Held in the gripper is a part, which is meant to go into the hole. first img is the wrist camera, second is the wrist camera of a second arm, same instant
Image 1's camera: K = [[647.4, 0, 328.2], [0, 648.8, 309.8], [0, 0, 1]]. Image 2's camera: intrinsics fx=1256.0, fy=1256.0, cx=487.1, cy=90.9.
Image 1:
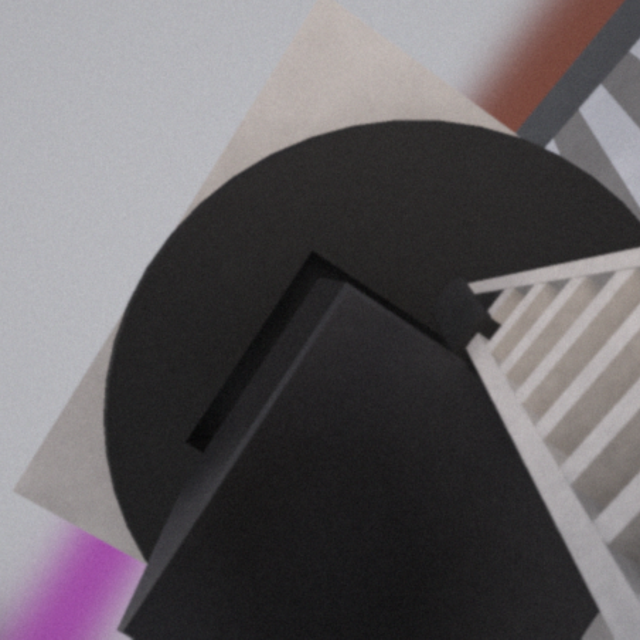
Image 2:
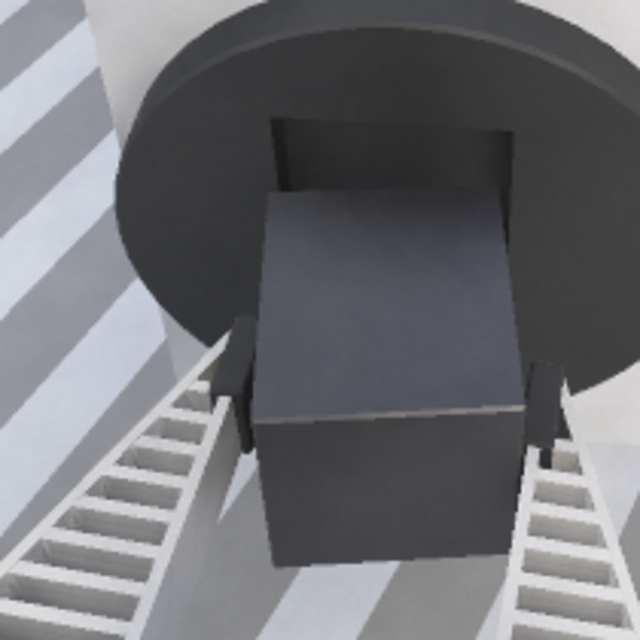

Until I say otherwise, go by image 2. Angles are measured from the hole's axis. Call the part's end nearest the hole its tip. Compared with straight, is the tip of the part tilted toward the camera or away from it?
The tip is tilted 4° away from the camera.
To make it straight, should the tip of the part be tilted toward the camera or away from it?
The tip should be tilted 4° toward the camera.
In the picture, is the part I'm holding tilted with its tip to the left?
Yes
